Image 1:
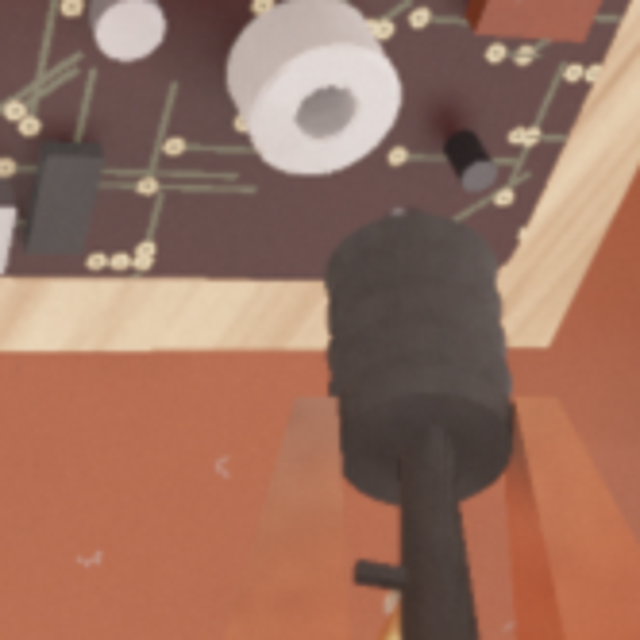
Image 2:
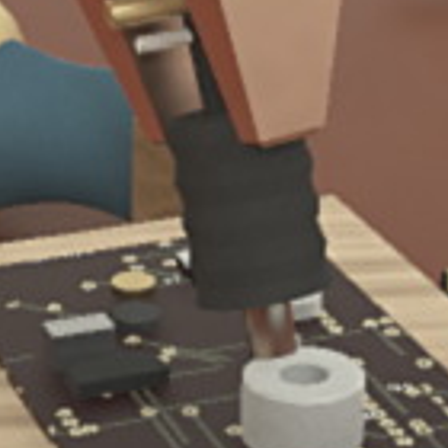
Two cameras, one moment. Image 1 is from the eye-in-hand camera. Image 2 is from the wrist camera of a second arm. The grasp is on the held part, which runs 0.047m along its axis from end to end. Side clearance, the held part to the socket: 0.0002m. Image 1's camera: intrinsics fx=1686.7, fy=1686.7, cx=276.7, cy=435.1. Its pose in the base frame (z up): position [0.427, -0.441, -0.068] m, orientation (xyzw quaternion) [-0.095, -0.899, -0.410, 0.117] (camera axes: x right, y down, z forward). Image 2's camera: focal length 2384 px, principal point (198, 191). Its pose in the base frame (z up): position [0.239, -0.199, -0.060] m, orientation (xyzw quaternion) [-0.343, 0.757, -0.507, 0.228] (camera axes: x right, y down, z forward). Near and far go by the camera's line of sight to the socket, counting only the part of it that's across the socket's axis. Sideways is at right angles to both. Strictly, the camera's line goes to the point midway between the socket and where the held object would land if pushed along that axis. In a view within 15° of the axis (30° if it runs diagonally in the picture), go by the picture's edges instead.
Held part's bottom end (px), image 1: (407, 227)
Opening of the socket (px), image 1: (326, 114)
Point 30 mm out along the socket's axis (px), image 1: (459, 370)
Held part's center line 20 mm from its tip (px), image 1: (420, 405)
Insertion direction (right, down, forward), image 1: [-0.29, -0.72, 0.64]
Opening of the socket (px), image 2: (303, 372)
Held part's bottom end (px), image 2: (274, 353)
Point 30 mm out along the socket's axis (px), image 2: (309, 101)
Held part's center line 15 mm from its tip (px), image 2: (249, 206)
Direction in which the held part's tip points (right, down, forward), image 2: [0.17, 0.97, 0.15]
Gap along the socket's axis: 0.0065 m
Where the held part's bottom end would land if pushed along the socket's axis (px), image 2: (273, 412)
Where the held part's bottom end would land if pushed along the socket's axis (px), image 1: (381, 179)
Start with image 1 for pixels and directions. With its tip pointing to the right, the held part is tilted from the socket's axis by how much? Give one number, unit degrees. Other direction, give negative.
15
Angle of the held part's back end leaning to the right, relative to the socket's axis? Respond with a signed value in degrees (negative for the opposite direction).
-15
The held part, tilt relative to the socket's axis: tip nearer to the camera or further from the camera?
Further
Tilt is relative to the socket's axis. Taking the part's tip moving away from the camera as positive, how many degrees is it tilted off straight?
7°
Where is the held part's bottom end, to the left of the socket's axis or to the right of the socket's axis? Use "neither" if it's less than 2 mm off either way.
neither
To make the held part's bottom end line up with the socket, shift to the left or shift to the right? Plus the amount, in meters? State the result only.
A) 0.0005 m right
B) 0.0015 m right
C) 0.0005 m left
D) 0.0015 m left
D
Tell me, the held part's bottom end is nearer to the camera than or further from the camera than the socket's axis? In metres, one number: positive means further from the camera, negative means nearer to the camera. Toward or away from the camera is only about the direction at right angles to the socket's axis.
0.0093
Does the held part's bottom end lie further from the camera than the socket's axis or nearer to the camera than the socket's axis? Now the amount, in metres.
0.0093 m further
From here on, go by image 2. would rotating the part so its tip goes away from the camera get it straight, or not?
yes
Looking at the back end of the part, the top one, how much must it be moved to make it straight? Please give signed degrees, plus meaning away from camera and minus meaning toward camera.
-13°
